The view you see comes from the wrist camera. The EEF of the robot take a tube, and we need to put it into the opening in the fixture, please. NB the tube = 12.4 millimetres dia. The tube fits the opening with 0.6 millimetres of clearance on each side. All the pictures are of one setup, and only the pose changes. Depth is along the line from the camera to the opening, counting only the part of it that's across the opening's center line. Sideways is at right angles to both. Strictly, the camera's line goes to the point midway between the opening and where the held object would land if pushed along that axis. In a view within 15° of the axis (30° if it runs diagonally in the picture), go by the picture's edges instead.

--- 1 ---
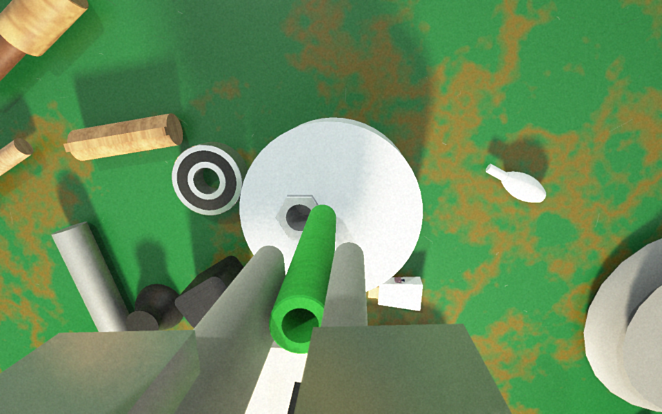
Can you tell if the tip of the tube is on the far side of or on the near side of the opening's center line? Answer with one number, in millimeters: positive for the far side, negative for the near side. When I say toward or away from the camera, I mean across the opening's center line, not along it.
-8
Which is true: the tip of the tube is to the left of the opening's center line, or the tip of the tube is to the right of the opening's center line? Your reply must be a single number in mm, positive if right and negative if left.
10
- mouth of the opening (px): (299, 217)
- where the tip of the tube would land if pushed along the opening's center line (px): (324, 211)
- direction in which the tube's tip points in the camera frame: [0.02, -0.17, 0.98]

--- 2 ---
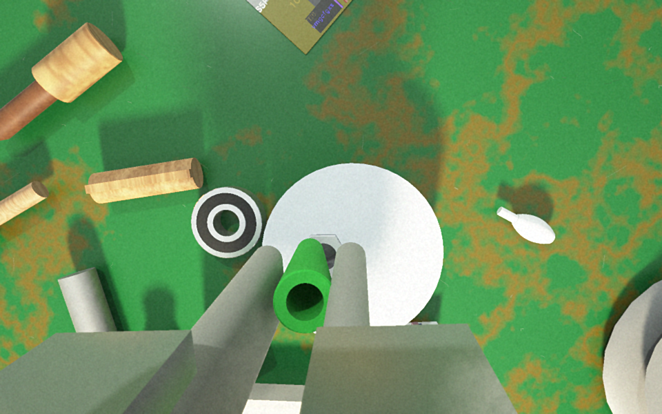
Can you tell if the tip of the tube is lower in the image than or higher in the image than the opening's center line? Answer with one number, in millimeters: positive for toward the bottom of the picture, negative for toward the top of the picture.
-5
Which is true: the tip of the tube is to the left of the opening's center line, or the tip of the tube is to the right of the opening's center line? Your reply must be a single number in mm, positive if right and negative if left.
-6
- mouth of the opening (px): (323, 257)
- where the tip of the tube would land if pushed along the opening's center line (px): (311, 246)
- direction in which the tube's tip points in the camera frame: [-0.04, 0.02, 1.00]

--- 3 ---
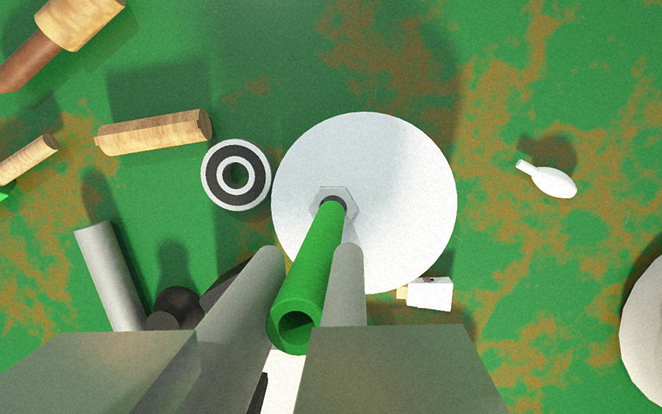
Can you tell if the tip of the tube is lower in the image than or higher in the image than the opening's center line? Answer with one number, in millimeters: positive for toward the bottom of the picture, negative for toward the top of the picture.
0
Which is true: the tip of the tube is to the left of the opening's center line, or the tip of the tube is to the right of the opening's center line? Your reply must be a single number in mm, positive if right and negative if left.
0
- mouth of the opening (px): (332, 209)
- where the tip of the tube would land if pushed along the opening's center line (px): (332, 209)
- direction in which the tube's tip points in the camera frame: [0.07, -0.19, 0.98]

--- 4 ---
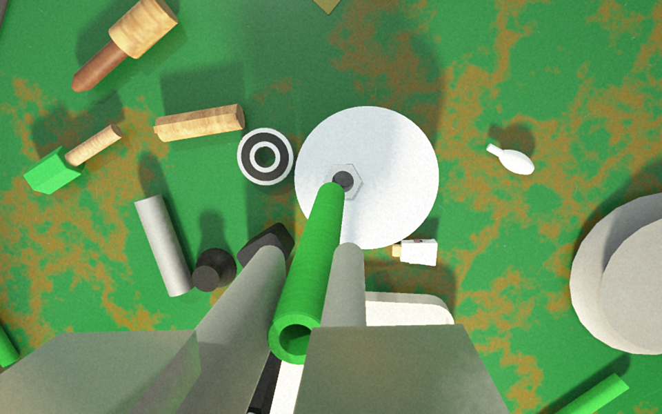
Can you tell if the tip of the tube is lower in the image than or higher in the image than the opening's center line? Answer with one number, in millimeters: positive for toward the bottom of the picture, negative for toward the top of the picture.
-4
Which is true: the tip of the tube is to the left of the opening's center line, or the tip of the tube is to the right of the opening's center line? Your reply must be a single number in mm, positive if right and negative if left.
-3
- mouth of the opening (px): (342, 181)
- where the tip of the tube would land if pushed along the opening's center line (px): (338, 175)
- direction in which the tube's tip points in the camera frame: [0.06, -0.30, 0.95]

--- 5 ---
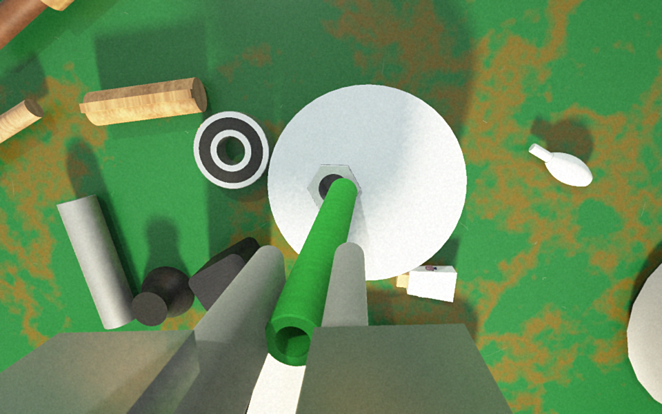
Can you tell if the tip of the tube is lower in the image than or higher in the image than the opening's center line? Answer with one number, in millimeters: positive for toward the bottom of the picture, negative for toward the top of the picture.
1
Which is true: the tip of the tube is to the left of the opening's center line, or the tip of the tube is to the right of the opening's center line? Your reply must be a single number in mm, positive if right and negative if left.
4
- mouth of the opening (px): (333, 189)
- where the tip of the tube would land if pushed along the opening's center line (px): (343, 191)
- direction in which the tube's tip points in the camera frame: [0.12, -0.32, 0.94]

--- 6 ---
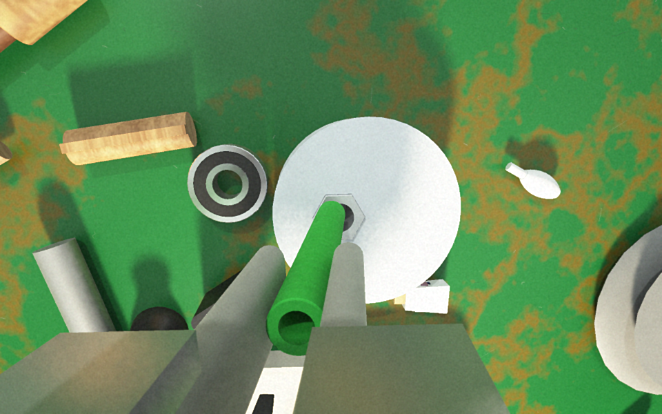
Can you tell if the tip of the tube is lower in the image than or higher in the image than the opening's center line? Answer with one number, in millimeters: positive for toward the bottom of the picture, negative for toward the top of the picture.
-2
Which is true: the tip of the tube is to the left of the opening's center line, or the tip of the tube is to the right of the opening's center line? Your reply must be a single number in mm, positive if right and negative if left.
-4
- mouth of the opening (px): (339, 217)
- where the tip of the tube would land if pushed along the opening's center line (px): (330, 212)
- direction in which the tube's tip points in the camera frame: [0.07, -0.19, 0.98]

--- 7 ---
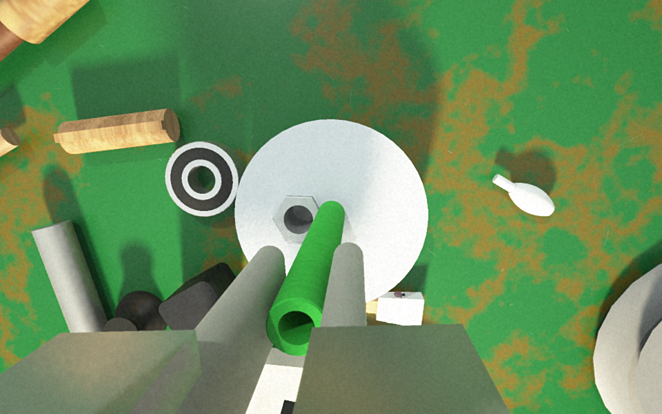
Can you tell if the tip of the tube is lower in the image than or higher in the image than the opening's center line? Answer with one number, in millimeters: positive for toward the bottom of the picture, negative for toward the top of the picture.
-3
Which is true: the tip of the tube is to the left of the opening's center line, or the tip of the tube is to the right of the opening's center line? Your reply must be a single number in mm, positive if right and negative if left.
15
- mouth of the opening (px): (298, 219)
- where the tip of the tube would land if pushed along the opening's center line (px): (331, 213)
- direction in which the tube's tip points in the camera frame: [0.07, -0.19, 0.98]

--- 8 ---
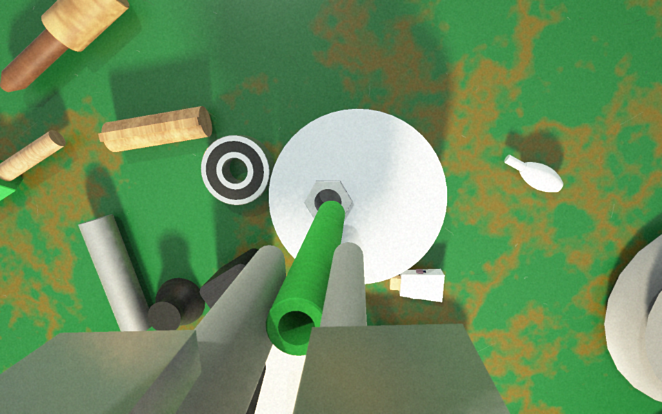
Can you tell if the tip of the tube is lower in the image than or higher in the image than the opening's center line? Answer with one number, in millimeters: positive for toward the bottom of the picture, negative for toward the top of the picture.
2
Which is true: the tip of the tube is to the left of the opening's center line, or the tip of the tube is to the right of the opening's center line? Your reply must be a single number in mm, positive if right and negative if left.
3
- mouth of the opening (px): (328, 202)
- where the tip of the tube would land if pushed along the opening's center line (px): (333, 205)
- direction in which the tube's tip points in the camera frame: [0.07, -0.19, 0.98]
